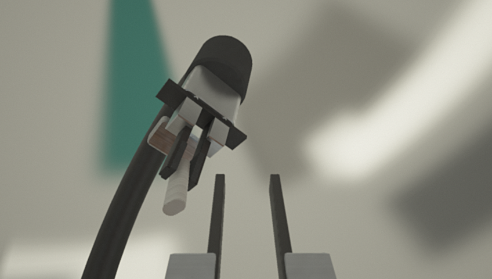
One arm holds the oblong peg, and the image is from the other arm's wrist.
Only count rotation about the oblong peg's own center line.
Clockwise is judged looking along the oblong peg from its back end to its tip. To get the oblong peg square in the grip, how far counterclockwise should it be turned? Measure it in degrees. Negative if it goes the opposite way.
-20
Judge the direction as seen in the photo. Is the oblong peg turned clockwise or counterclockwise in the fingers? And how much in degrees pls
Clockwise, 20°
